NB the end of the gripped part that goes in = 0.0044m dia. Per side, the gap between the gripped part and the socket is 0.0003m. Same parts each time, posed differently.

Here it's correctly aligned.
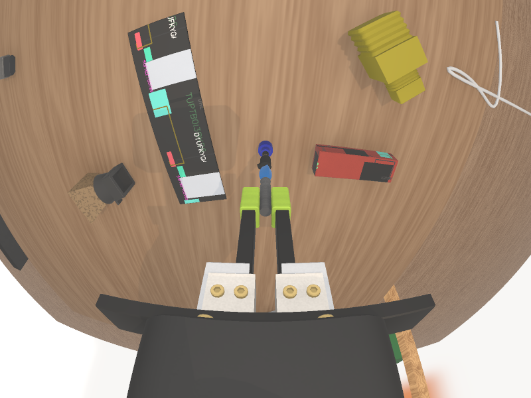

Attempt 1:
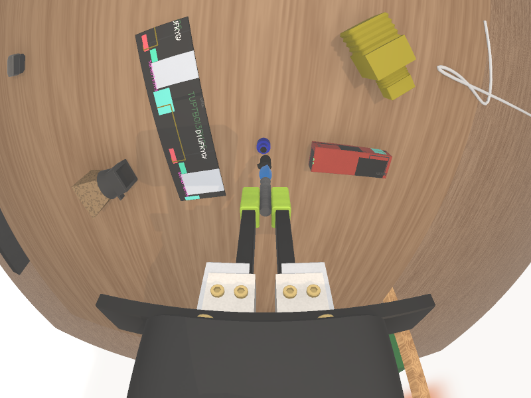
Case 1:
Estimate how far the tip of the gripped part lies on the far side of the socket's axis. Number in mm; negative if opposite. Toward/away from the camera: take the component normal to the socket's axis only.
0

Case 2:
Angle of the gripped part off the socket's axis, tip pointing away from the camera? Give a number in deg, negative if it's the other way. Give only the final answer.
-3

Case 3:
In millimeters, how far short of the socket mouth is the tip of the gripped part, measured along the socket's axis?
14 mm
